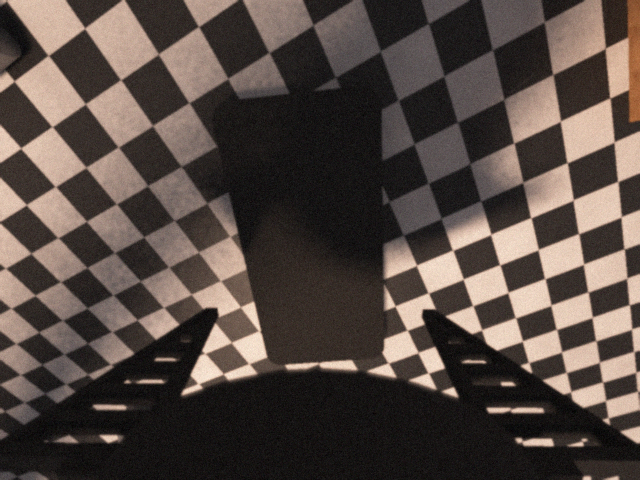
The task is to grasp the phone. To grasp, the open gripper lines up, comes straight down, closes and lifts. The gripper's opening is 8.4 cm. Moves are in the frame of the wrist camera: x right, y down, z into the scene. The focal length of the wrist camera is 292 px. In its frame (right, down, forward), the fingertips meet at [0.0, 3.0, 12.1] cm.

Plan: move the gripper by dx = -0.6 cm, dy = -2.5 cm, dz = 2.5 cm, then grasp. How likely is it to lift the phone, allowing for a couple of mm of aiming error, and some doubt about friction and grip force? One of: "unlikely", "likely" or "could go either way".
likely
